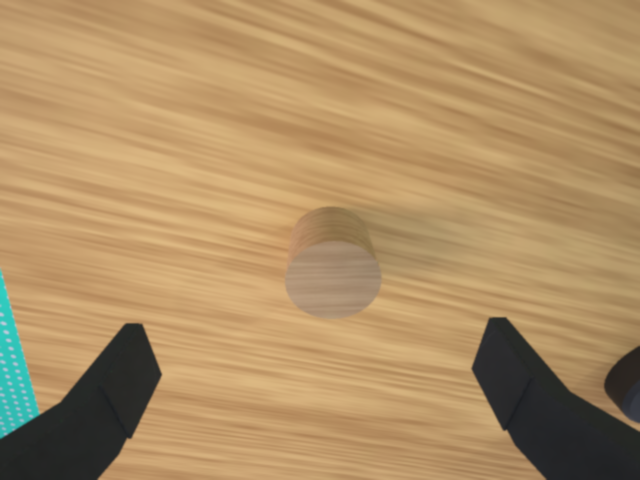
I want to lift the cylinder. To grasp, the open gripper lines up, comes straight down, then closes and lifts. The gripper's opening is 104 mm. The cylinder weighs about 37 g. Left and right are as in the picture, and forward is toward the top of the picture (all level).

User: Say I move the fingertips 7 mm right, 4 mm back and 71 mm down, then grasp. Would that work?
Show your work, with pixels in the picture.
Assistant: Open fingertips: (229, 247) and (428, 244)
Their height above the table: 16 mm
Way in: clear.
The fingers overlap it by 22 mm from their tips.
Width at the pads: 45 mm
Once gripped, the pads press on it head-on.
Weight: about 37 g
Center of mass: (331, 260), 8 mm horizontally from the middle of where it's gripped
The pads can hold that.
Answer: Yes.

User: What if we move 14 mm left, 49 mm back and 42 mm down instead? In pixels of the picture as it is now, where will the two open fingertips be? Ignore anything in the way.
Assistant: (187, 350) and (390, 346)

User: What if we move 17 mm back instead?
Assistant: (166, 385) and (466, 379)

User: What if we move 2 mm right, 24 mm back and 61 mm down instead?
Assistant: (221, 288) and (418, 285)

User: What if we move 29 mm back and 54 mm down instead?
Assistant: (215, 306) and (417, 302)
